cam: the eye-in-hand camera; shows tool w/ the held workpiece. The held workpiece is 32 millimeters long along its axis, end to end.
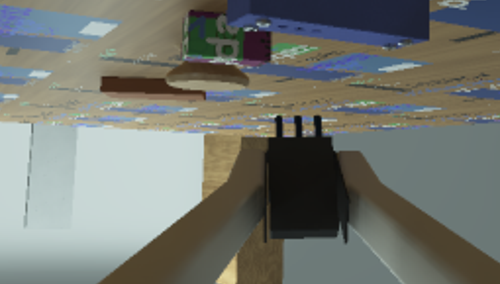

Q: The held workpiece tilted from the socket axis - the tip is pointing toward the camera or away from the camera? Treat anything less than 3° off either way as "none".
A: Away

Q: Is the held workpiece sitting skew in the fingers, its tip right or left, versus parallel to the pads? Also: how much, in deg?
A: 2° left

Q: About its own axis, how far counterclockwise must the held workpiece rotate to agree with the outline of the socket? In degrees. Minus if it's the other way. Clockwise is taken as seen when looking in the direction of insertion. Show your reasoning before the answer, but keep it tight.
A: Across its tip, its midline runs from [275, 117] to [320, 116]
Matched to the socket, that would run from [277, 112] to [317, 121]
So it's rolled about 26° counterclockwise
Answer: -26

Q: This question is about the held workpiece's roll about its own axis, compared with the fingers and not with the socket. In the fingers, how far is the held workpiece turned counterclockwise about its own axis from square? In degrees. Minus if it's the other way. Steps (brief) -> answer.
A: Across its tip, its midline runs from [275, 117] to [320, 116]
Square in the fingers, that would run from [275, 117] to [320, 116]
So it's rolled about 0°
Answer: 0

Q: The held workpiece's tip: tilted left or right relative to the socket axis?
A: Left
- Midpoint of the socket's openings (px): [300, 29]
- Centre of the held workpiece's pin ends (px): [298, 117]
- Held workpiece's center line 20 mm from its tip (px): [301, 188]
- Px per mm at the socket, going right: 3.8
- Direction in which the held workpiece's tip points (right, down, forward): [-0.03, -0.86, 0.51]
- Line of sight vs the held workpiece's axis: 61°
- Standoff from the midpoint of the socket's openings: 23.6 mm
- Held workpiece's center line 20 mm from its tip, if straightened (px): [296, 194]
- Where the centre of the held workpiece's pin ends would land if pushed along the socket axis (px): [300, 29]
